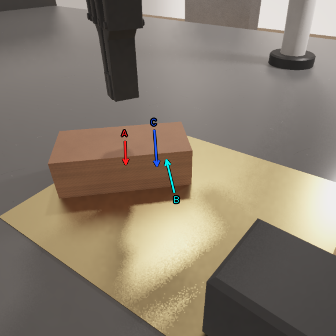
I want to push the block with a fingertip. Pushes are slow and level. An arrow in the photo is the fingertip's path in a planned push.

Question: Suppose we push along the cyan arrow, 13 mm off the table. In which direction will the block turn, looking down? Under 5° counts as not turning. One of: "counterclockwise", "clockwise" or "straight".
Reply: counterclockwise

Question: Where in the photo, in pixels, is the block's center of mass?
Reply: [124, 157]

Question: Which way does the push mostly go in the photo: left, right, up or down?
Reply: up
